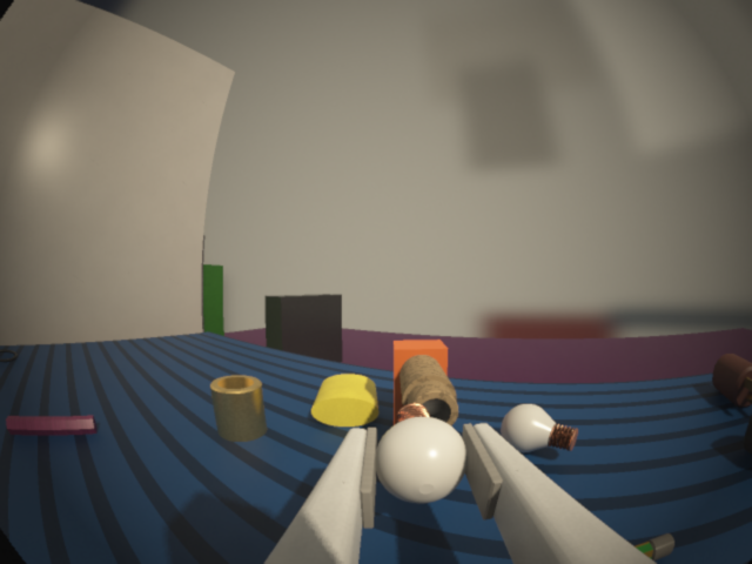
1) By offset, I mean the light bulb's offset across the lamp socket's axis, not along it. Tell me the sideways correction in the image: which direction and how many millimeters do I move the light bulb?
Right, 7.7 mm

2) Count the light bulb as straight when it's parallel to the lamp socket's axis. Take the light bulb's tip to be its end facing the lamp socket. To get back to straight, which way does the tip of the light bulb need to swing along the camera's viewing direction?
Away from the camera

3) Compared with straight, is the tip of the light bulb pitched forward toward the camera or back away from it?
The tip is pitched forward toward the camera.

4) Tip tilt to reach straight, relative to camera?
2° away from the camera.
